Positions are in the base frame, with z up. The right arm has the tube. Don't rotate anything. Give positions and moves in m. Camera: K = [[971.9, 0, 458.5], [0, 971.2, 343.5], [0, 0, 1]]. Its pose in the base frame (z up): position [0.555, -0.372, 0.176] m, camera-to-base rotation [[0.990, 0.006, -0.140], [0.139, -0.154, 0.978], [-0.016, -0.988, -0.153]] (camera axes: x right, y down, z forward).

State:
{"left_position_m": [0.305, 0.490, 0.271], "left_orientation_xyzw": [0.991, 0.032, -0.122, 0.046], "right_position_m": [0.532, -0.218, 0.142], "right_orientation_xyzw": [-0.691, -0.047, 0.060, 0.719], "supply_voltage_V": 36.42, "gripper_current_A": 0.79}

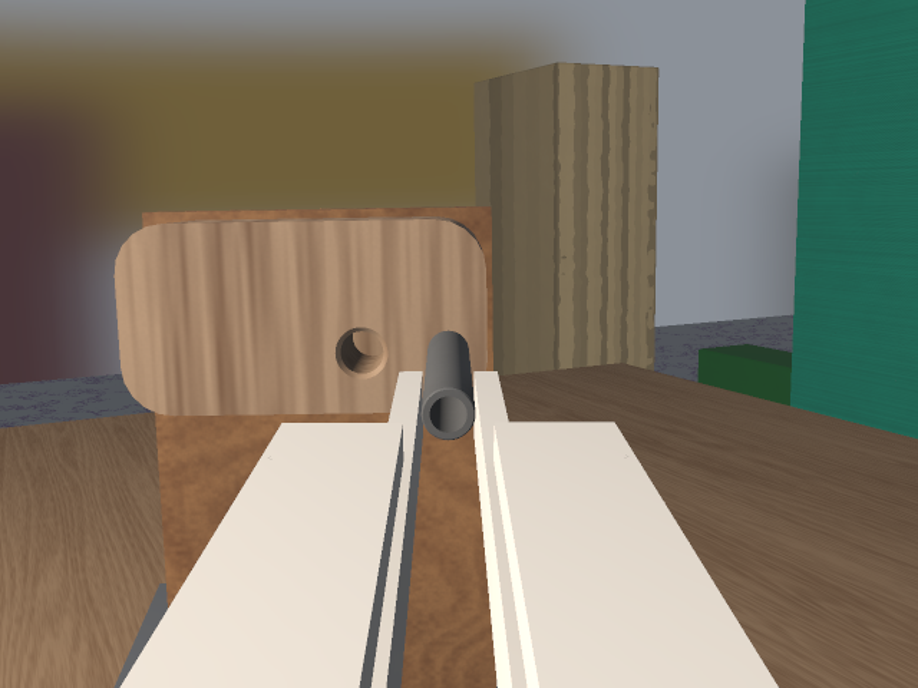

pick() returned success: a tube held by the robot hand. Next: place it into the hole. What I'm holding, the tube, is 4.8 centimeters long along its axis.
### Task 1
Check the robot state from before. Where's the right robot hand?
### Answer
[0.532, -0.218, 0.142]
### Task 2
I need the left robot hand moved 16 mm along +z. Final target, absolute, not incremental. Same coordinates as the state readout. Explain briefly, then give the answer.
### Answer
Now at [0.305, 0.490, 0.271]
Move by [0.000, 0.000, 0.016]
x: 0.305 + 0.000 = 0.305
y: 0.490 + 0.000 = 0.490
z: 0.271 + 0.016 = 0.287
Answer: [0.305, 0.490, 0.287]
